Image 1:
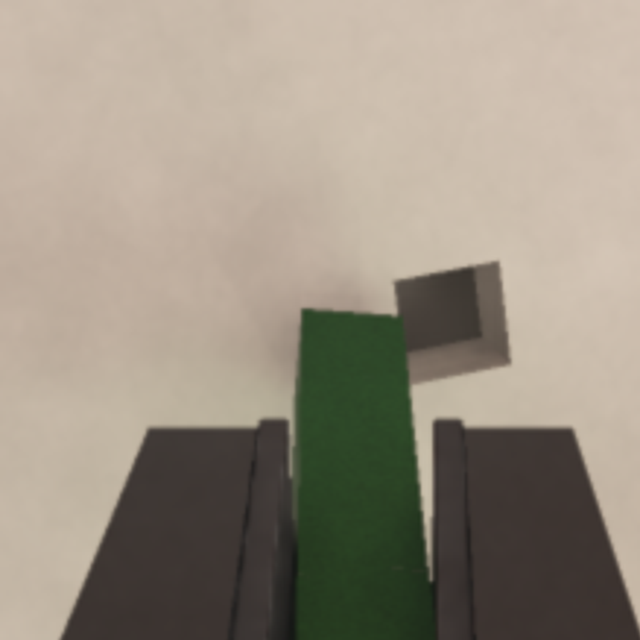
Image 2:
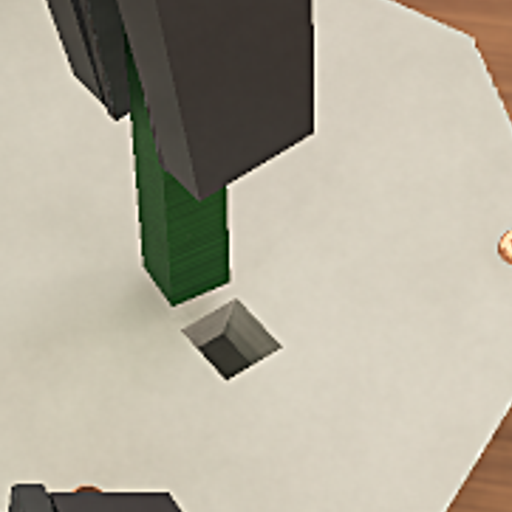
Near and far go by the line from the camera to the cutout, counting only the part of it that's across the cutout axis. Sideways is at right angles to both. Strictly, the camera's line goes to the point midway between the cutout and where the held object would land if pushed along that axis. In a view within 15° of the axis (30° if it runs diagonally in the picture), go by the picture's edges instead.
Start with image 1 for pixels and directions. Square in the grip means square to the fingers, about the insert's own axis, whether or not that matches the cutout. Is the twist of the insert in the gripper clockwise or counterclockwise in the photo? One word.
clockwise
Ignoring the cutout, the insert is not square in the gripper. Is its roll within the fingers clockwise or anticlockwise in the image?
Clockwise
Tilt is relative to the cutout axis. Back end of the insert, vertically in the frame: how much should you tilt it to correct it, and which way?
7°, up
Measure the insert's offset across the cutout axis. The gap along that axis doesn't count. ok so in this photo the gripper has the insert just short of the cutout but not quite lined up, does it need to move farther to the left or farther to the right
farther to the right
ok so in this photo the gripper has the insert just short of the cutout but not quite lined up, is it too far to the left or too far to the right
too far to the left
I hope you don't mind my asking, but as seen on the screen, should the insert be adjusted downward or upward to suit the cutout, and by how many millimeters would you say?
Upward, 1 mm
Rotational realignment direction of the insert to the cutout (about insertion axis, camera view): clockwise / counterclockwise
counterclockwise
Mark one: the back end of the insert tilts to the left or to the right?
left
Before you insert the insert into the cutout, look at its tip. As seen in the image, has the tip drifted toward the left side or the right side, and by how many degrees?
The right side, 12 degrees
